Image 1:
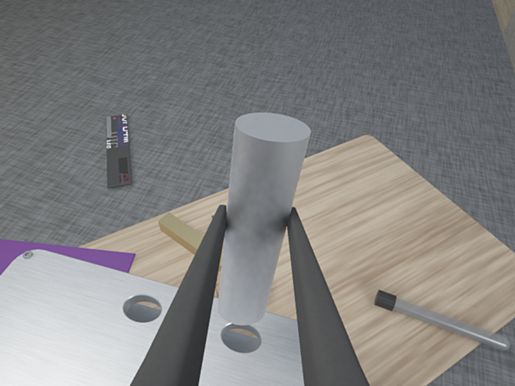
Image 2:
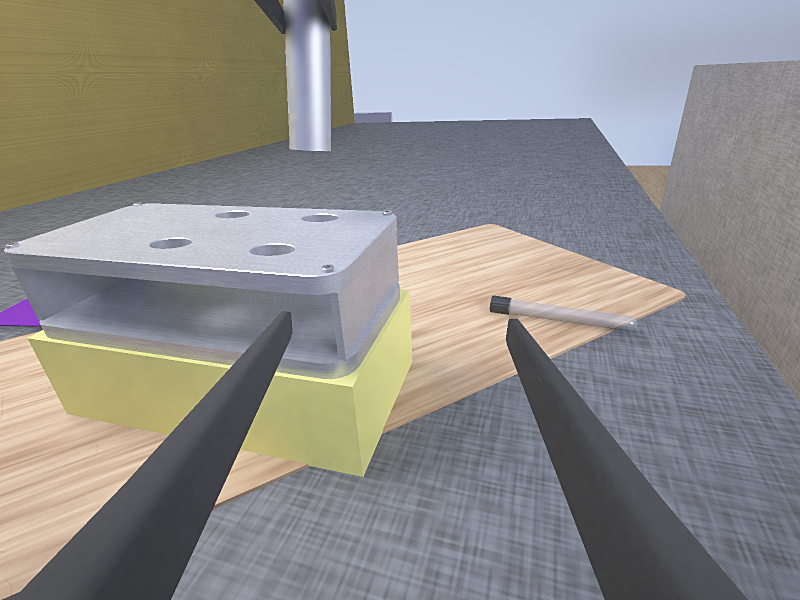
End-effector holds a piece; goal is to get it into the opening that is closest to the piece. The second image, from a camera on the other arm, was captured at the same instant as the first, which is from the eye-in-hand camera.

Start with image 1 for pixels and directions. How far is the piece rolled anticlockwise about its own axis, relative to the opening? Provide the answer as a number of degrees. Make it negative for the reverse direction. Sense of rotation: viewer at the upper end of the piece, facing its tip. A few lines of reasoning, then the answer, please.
Across its tip, its midline runs from (218, 307) to (264, 311)
Matched to the opening, that would run from (219, 302) to (263, 316)
So it's rolled about 14° anticlockwise
Answer: 14
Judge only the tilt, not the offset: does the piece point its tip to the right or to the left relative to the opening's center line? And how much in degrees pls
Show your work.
Tip at (241, 309)
50 mm back along its center line: (257, 218)
If it were straight, that would be at (240, 231)
The difference has a component of 16.9 px to the right
At about 3.48 px/mm, that's 16.9 / 3.48 = 4.9 mm
Its upper end leans asin(4.9 / 50) = 6° that way, so its tip points to the left
Answer: Left, 6°
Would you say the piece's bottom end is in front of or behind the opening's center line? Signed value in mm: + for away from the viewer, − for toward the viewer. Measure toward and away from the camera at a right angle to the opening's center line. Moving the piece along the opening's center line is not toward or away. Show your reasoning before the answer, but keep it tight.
Image 1: tip at (241, 309), opening at (241, 337)
Image 2: tip at (310, 150), opening at (319, 217)
Let g be the gap along the axis, d the offset away from image 1's camera, and s the offset to the right in image 1
s ≈ 0.2 mm
In image 1 it looks 9.7 mm out along the axis: 0.36 g + 0.93 d = 9.7
In image 2 it looks 29.4 mm out along the axis: 0.96 g + 0.26 d - 0.05 s = 29.4
Solving: g = 31.1 mm, d = -1.6 mm
Answer: -1.6
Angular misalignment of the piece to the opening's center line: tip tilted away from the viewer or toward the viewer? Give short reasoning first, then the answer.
Tip at (241, 309)
50 mm back along its center line: (257, 218)
If it were straight, that would be at (240, 231)
The difference has a component of 13.8 px away from the viewer
At about 2.77 px/mm, that's 13.8 / 2.77 = 5.0 mm
Its upper end leans asin(5.0 / 50) = 6° that way, so its tip points toward the viewer
Answer: Toward
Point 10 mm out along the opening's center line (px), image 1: (241, 328)
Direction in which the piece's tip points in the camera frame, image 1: [-0.12, 0.74, 0.66]
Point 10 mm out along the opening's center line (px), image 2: (317, 196)
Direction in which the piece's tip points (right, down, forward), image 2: [-0.05, 0.93, 0.36]
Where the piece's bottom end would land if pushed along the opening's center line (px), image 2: (319, 218)
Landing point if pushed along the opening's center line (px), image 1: (241, 340)
